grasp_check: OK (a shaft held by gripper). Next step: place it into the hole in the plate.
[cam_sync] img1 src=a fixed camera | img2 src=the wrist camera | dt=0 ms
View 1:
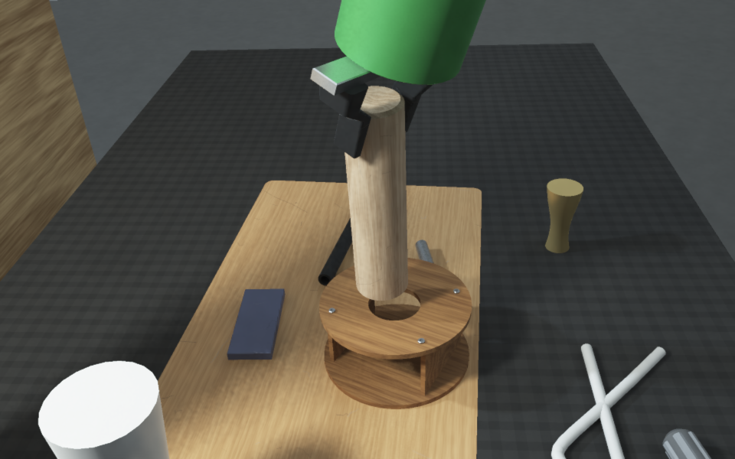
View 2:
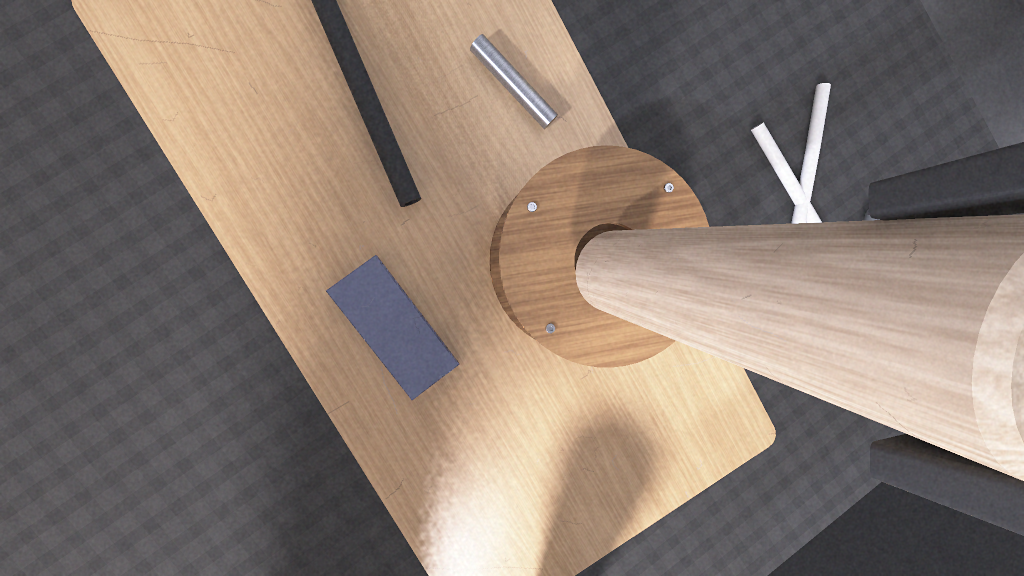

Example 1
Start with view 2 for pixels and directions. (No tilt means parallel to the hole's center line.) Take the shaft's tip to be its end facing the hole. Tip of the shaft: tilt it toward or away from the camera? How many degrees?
Away, 3°
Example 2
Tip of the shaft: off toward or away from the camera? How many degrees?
Toward, 3°
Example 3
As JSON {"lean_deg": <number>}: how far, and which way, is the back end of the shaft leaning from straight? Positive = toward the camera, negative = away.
{"lean_deg": -3}
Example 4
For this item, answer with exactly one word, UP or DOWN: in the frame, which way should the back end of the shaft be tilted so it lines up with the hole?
UP
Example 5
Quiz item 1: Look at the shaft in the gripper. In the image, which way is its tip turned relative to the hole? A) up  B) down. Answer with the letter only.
A
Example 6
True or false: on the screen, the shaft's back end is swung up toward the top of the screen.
False
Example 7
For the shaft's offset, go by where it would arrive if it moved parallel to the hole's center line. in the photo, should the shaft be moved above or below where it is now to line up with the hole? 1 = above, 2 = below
1
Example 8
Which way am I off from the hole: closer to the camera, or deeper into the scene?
Closer to the camera.
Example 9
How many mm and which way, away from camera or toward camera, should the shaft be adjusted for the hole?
6 mm away from the camera.
